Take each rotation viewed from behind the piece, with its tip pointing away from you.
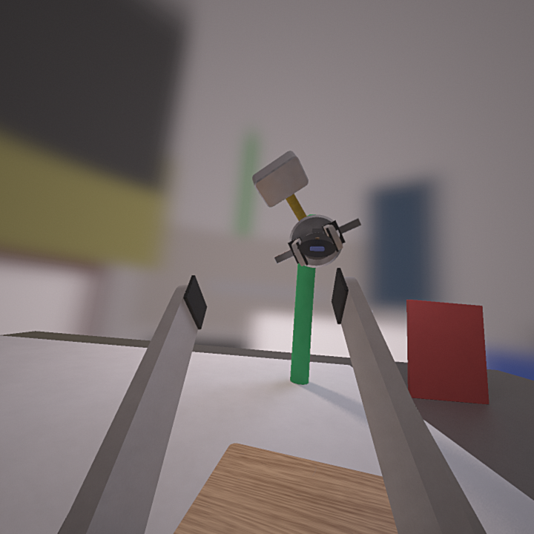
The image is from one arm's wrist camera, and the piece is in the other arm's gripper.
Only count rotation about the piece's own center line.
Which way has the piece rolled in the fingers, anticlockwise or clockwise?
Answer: anticlockwise
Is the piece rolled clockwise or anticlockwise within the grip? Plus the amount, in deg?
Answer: anticlockwise, 27°
